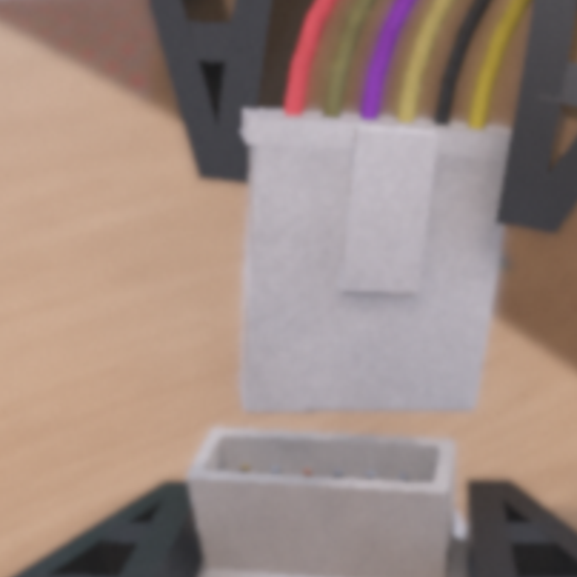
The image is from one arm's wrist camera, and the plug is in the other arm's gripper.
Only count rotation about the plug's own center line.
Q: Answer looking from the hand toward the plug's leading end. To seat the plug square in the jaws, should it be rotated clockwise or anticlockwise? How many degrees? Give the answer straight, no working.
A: 29° clockwise
